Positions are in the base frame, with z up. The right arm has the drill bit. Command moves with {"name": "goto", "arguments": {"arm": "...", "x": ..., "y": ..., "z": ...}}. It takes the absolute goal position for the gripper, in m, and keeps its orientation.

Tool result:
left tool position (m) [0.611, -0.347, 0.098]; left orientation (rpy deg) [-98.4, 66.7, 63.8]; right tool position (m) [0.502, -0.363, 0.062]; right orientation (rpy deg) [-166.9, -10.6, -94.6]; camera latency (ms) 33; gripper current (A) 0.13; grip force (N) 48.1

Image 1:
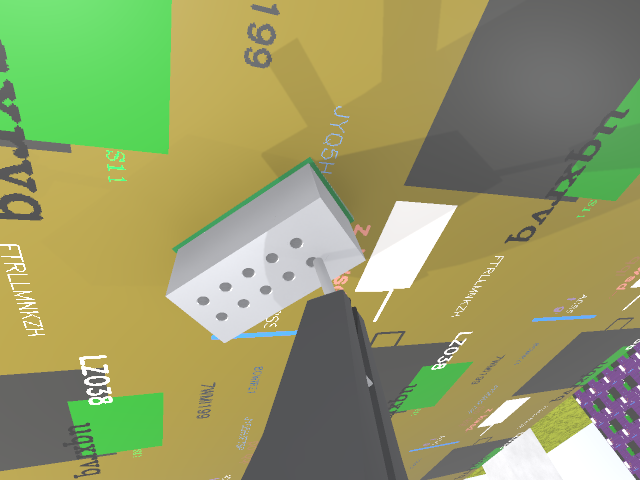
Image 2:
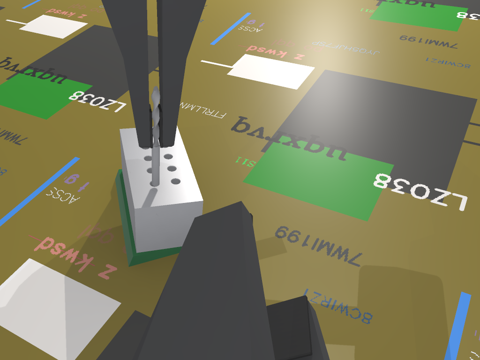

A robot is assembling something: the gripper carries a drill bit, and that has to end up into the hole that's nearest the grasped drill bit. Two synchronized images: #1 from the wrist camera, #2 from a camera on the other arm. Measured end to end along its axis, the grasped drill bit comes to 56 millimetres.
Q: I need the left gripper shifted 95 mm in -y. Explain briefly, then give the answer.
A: Now at [0.611, -0.347, 0.098]
Move by [0.000, -0.095, 0.000]
x: 0.611 + 0.000 = 0.611
y: -0.347 - 0.095 = -0.442
z: 0.098 + 0.000 = 0.098
=> {"name": "goto", "arguments": {"arm": "left", "x": 0.611, "y": -0.442, "z": 0.098}}
